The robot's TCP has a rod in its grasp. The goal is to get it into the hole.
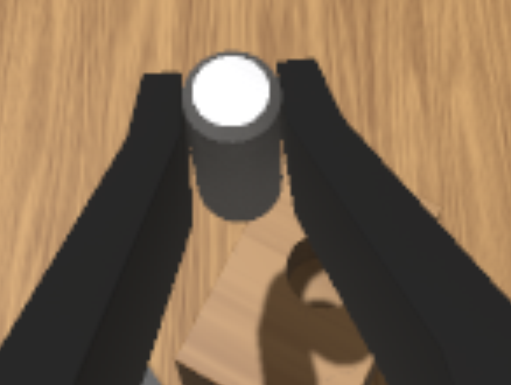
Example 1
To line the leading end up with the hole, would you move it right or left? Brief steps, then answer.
Leading end at [240, 184], hole at [323, 270]
Gap along the axis ≈ 55.0 mm
Pushed straight in, it lands at [248, 267]
Its miss has a component of 75.4 px left
Scale that way ≈ 4.2 px/mm
Offset = 75.4 / 4.2 = 18.0 mm
Final answer: Right

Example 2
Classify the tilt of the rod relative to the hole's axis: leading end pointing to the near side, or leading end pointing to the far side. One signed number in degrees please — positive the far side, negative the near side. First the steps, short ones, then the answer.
If it were straight, the rod would be seen about 21° from end-on
It's seen about 21° from end-on
Its upper end leans 21 - 21 = 0°
Final answer: 0

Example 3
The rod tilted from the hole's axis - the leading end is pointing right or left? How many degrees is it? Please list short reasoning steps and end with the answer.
Leading end at [240, 184]
30 mm back along its center line: [234, 122]
If it were straight, that would be at [234, 122]
The difference has a component of 0.0 px left
At about 5.63 px/mm, that's 0.0 / 5.63 = 0.0 mm
Its upper end leans asin(0.0 / 30) = 0° that way
Final answer: 0 deg

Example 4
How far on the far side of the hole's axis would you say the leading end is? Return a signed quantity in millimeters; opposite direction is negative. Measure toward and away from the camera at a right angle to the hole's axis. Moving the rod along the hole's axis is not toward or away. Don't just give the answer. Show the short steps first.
Leading end at [240, 184], hole at [323, 270]
Gap along the axis ≈ 55.0 mm
Pushed straight in, it lands at [248, 267]
Its miss has a component of 1.4 px to the far side
Scale that way ≈ 4.19 px/mm
Offset = 1.4 / 4.19 = 0.3 mm
Final answer: 0.3

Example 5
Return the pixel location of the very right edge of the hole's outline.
[361, 270]

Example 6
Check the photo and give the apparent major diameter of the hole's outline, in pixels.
77 px

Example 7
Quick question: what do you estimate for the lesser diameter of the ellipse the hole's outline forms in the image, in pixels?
74 px

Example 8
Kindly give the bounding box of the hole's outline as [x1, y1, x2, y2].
[285, 233, 361, 308]

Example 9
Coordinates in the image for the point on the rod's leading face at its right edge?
[272, 184]

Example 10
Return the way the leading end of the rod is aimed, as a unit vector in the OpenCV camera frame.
[0.06, 0.55, 0.83]

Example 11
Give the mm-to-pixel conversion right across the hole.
4.2

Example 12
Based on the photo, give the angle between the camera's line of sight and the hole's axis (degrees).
17 deg
